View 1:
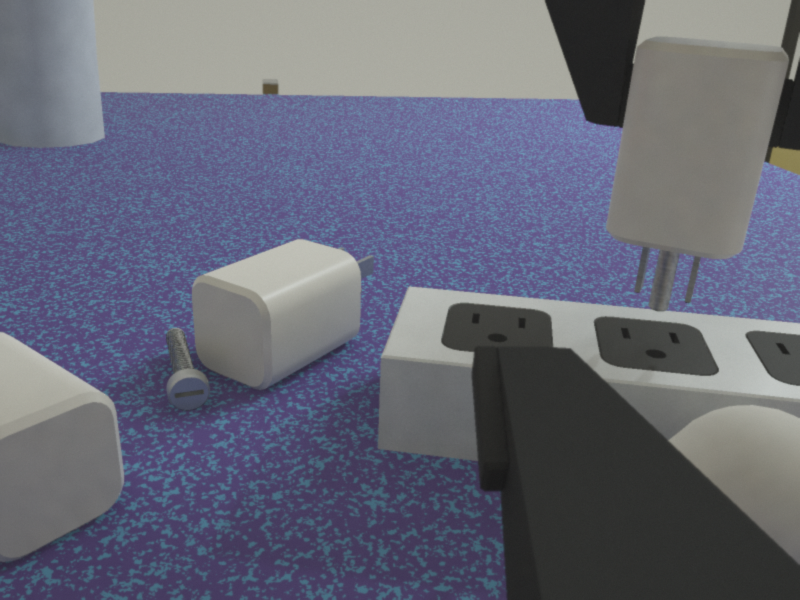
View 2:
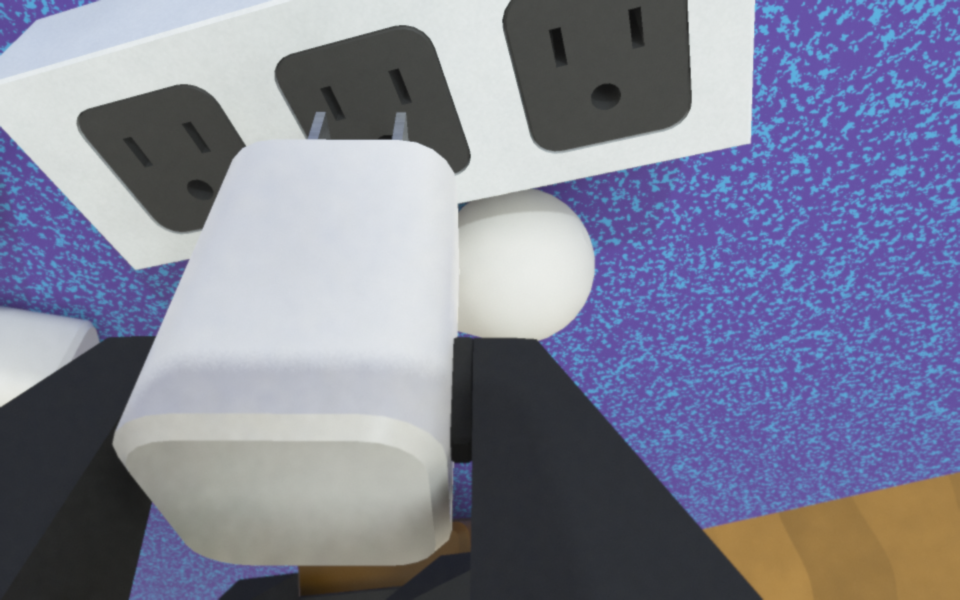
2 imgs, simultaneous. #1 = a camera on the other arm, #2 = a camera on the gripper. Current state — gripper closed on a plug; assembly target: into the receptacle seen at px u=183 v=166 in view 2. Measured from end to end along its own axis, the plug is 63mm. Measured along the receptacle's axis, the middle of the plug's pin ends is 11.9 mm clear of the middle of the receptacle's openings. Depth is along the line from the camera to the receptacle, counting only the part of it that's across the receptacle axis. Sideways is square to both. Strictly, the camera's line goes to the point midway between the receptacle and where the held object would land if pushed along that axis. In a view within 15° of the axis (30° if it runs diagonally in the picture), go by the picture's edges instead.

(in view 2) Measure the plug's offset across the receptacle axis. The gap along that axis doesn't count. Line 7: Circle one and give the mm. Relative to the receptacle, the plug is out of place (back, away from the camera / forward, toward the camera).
Forward, toward the camera, 29 mm

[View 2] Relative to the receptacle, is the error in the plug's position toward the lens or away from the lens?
Toward the lens

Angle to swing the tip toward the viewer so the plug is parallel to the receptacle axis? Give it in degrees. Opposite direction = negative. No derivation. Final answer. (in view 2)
+1

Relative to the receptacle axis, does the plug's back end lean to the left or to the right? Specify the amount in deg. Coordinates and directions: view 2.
0°

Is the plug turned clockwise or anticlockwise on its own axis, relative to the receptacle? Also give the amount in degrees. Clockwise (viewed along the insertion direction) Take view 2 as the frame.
Clockwise, 16°

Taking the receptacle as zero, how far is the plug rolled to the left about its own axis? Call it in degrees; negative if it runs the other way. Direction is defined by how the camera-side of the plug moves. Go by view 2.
-16
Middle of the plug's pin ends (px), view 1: (660, 300)
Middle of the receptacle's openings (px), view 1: (498, 328)
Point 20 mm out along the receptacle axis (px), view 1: (505, 258)
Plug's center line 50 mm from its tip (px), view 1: (702, 102)
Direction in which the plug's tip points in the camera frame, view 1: [-0.06, 0.92, 0.39]
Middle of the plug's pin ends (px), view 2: (367, 154)
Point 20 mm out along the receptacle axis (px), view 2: (146, 236)
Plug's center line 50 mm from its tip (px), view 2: (317, 405)
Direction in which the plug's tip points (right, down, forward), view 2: [0.00, -0.73, 0.68]
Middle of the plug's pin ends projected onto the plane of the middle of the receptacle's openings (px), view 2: (376, 115)
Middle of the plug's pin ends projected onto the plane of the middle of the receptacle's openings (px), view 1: (652, 342)
